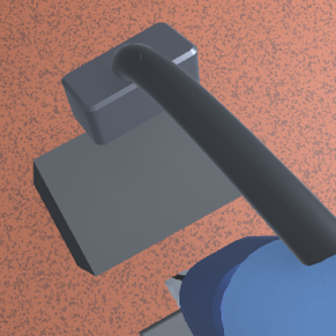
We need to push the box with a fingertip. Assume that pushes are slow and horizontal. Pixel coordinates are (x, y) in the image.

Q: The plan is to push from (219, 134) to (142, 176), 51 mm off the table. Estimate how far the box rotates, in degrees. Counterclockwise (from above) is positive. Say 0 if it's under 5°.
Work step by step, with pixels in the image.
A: In the image, it goes mostly left.
The center of mass is at (121, 187).
The push's line passes through the center of mass.
Pushing left, through the center of mass, slides it with almost no turn.
Answer: 0
